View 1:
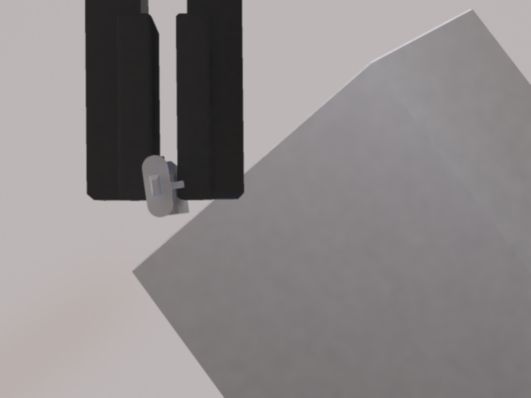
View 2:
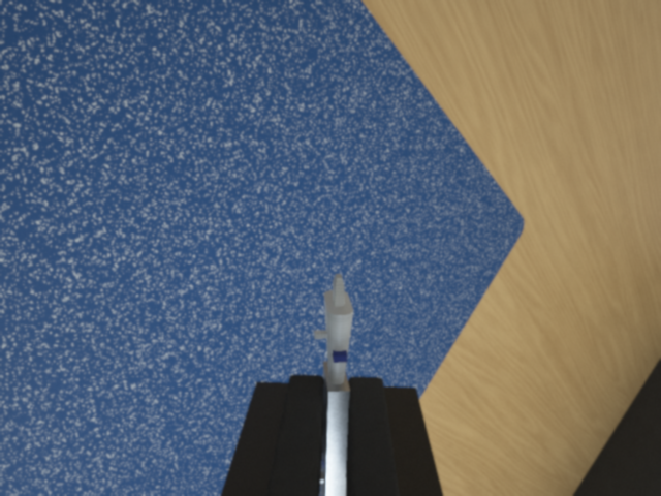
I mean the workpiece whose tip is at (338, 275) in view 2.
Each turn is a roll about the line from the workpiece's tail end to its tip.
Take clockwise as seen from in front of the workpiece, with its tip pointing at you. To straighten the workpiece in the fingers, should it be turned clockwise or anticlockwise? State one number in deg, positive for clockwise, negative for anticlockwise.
7
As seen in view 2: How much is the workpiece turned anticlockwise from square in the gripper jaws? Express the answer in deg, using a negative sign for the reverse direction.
7
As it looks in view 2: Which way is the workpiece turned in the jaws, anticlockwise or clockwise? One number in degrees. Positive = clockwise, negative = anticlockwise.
-7
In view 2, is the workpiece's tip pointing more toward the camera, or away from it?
Toward
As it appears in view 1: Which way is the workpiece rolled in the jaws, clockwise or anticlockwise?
Anticlockwise
